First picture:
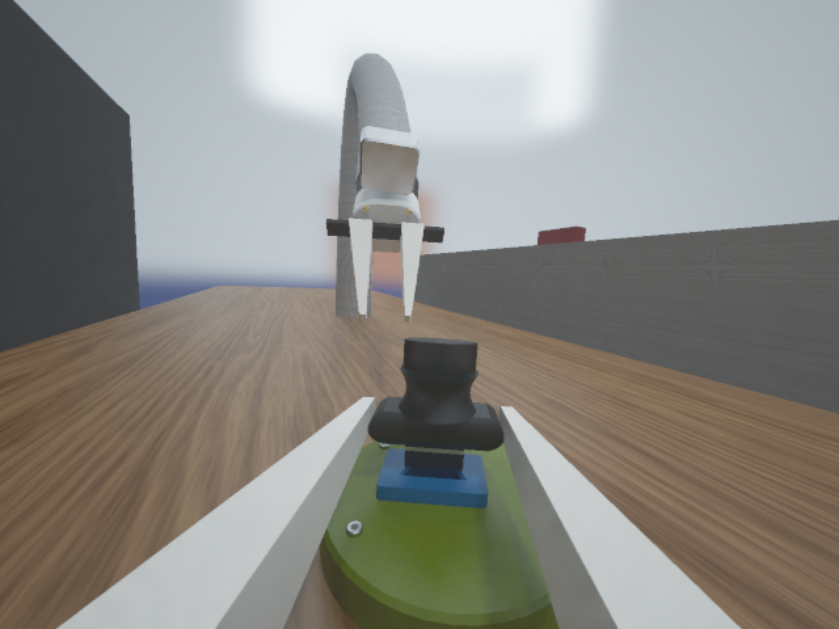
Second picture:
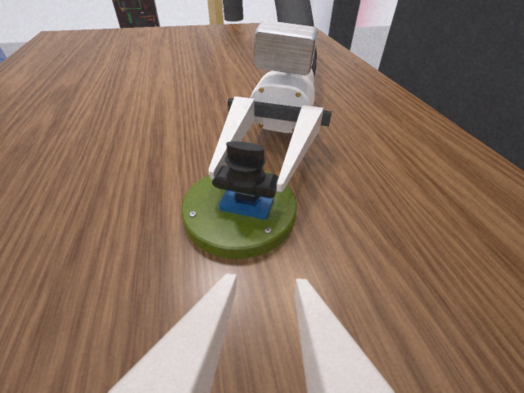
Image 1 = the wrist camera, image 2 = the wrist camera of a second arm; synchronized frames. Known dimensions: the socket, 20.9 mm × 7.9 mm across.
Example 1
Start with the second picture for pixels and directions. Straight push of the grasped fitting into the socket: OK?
Yes. It's lined up and straight, so push it straight in.
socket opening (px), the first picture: [433, 468]
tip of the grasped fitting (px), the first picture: [433, 463]
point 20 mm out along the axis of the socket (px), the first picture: [436, 415]
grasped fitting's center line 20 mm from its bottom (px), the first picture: [436, 409]
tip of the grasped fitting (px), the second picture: [246, 197]
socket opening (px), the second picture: [246, 199]
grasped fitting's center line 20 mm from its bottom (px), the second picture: [246, 176]
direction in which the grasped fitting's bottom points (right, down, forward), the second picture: [-0.01, 0.73, 0.69]
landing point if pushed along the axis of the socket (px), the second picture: [246, 199]
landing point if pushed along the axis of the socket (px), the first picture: [433, 468]
